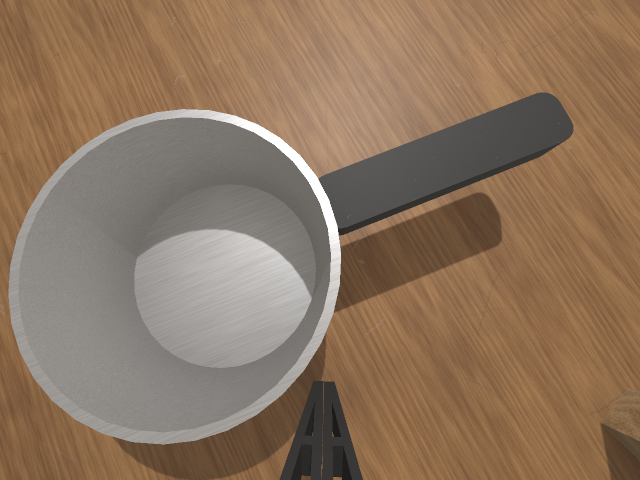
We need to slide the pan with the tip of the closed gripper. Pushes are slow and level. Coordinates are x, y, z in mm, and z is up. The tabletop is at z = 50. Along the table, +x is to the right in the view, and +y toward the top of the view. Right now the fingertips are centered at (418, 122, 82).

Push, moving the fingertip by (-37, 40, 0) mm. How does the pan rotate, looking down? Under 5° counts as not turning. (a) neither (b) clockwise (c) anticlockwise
a

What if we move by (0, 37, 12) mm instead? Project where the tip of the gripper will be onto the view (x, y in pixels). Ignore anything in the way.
(323, 297)
